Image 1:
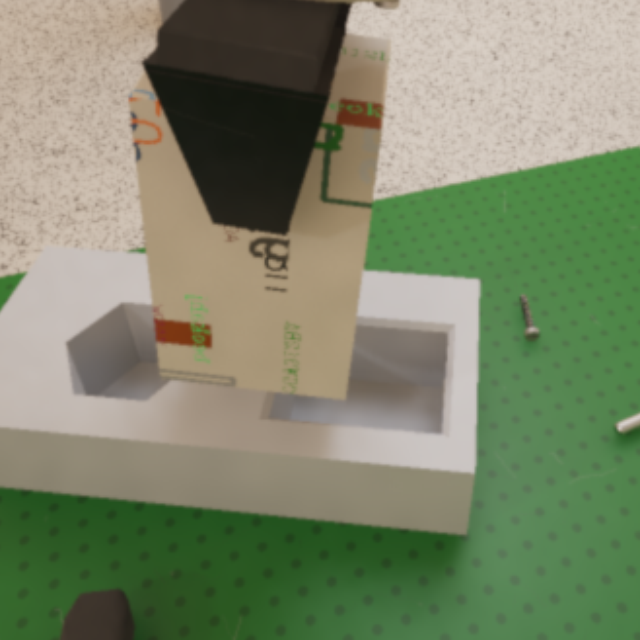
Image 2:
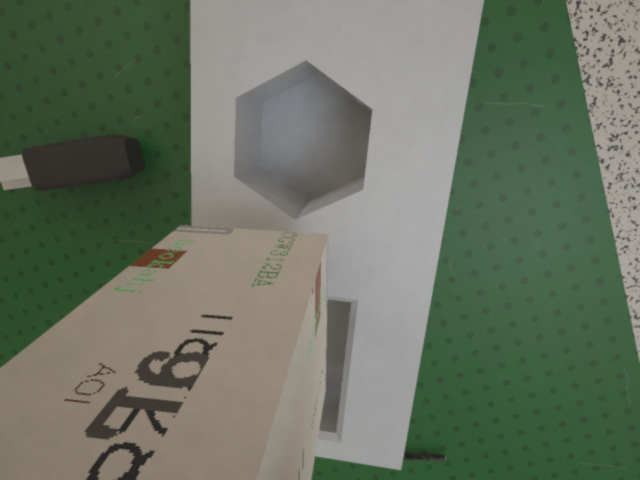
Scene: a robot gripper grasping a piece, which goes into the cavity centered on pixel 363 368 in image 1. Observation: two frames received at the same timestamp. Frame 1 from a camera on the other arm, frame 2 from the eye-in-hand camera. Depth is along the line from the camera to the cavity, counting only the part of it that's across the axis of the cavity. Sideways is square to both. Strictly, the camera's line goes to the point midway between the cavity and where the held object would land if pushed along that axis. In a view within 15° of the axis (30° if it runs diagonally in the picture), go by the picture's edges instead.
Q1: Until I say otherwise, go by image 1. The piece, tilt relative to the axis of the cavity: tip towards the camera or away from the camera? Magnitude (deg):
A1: away, 2°
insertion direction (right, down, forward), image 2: [0.12, -0.27, 0.96]
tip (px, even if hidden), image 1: (265, 337)
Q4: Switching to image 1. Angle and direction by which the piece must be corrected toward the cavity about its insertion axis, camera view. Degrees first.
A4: 3° clockwise
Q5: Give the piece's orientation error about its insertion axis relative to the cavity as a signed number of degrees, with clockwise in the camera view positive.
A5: -3°
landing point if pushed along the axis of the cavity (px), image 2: (272, 288)
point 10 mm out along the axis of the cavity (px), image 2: (278, 384)
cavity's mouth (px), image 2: (284, 366)
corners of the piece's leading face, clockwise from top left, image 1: (197, 282), (353, 301), (342, 399), (164, 378)
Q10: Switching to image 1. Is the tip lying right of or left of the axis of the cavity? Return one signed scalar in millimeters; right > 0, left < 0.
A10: -27.6
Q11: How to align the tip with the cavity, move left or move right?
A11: right
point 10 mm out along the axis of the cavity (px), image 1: (362, 346)
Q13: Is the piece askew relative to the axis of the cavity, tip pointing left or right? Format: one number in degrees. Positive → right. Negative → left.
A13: -6
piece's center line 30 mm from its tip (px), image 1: (267, 260)
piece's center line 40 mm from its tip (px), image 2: (200, 430)
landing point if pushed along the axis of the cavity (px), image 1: (271, 375)
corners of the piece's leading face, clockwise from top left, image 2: (185, 227), (325, 235), (323, 386), (203, 374)
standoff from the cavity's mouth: 16.7 mm
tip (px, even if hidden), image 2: (258, 312)
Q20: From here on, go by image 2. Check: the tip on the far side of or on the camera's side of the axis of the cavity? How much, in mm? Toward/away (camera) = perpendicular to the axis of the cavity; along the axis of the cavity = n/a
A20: camera's side, 24.0 mm
